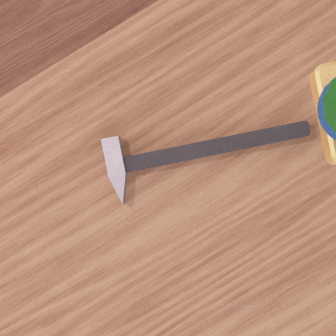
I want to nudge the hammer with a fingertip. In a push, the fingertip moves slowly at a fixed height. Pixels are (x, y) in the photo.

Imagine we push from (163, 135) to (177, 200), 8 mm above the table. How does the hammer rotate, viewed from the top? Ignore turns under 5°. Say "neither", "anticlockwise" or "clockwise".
clockwise
